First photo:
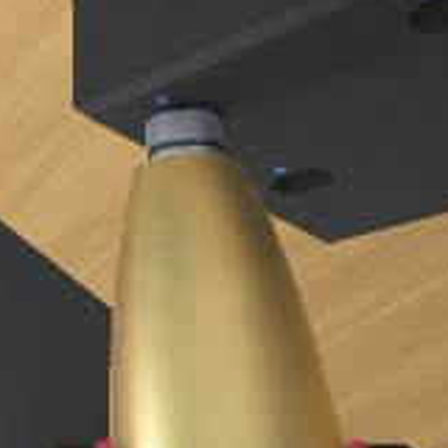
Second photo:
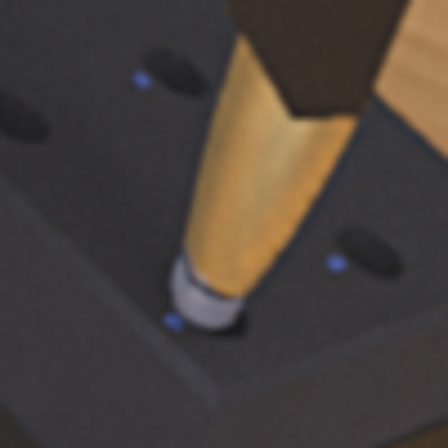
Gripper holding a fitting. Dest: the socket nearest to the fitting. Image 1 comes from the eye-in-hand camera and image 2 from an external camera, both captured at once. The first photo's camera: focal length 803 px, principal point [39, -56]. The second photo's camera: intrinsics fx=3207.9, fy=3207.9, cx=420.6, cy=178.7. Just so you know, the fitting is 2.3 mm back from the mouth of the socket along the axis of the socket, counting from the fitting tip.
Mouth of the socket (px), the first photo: [191, 115]
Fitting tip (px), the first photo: [182, 123]
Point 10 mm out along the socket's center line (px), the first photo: [199, 182]
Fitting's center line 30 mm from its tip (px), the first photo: [212, 355]
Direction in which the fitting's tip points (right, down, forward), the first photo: [0.00, -0.75, 0.67]
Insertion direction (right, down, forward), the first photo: [0.02, -0.76, 0.64]
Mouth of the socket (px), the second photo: [211, 309]
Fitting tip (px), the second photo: [202, 299]
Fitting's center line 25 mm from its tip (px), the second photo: [272, 137]
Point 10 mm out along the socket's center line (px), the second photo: [241, 247]
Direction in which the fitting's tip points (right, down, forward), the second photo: [-0.36, 0.77, 0.52]
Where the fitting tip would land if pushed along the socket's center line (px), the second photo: [195, 313]
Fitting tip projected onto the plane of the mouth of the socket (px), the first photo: [180, 108]

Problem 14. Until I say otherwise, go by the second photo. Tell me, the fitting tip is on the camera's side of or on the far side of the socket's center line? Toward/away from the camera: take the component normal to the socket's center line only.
Camera's side

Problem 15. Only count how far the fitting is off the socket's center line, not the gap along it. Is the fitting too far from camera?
No

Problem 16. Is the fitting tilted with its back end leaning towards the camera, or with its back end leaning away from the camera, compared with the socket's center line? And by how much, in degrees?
Away, 0.7°

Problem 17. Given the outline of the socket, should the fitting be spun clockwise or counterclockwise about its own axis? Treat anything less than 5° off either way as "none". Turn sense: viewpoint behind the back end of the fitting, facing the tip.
Counterclockwise

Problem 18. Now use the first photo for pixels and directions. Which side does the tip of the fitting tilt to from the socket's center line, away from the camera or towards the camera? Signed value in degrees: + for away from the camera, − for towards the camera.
+1.3
